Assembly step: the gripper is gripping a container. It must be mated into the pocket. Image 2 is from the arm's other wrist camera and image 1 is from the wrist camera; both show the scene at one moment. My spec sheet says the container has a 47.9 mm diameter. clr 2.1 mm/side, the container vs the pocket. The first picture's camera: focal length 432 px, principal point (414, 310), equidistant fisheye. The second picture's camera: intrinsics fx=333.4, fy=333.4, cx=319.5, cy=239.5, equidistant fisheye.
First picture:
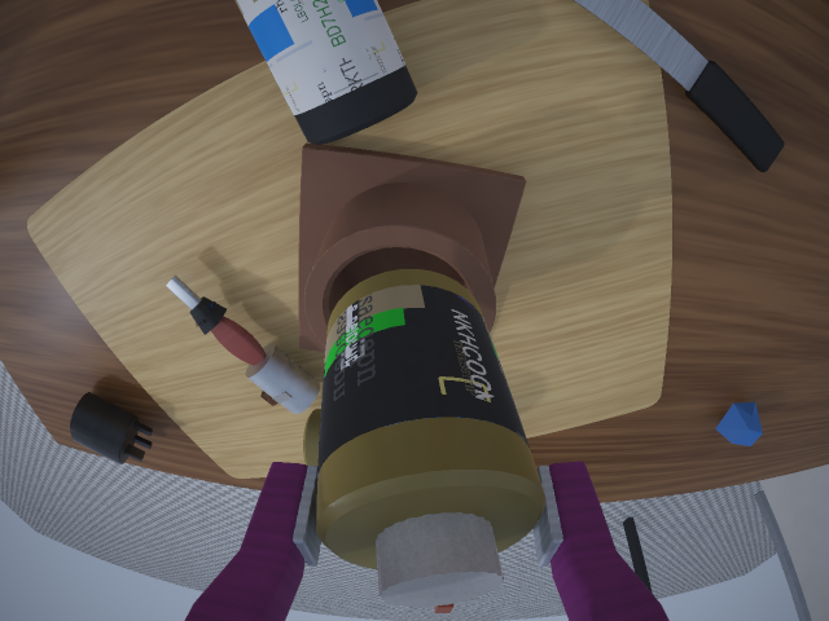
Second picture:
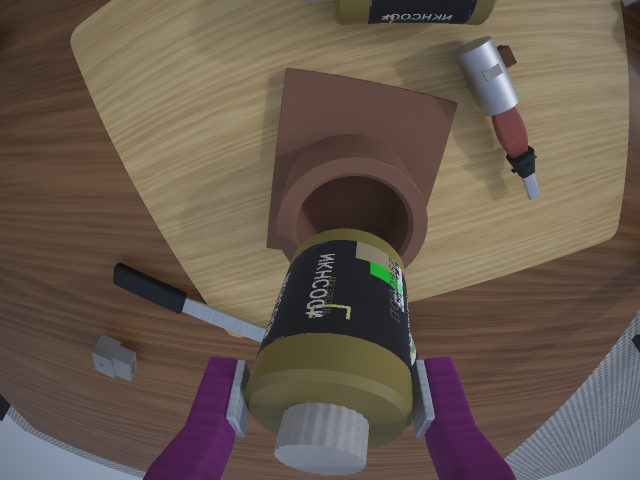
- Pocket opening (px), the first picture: (399, 313)
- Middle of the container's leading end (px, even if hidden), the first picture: (405, 332)
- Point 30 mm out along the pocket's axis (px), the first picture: (394, 373)
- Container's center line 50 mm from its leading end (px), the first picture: (424, 471)
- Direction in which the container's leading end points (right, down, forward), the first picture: [-0.10, -0.60, 0.80]
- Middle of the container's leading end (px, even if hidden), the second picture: (347, 275)
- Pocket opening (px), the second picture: (353, 231)
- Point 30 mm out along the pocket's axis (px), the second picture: (357, 271)
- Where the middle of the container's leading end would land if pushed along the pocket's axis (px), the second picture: (345, 247)
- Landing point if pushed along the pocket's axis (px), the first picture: (407, 293)
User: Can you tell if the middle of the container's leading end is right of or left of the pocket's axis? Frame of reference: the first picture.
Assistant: Right
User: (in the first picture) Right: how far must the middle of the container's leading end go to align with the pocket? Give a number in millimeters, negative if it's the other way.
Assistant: -2.5
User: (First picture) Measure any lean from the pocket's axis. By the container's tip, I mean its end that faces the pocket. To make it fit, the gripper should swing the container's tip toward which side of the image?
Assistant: Right
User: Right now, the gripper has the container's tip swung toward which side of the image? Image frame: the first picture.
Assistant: Left
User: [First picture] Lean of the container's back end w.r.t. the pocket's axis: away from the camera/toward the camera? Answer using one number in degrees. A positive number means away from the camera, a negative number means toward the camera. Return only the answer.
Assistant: -0.9
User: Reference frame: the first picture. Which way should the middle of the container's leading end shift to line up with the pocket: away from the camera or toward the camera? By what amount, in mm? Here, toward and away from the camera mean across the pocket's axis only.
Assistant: Away, 9.2 mm
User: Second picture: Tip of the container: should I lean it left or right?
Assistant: Left.
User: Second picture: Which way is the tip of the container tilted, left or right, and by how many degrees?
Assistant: Right, 7.2 degrees
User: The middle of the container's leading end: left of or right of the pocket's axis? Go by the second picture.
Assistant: Left
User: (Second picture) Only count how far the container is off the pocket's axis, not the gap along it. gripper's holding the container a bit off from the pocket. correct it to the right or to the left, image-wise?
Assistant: to the right
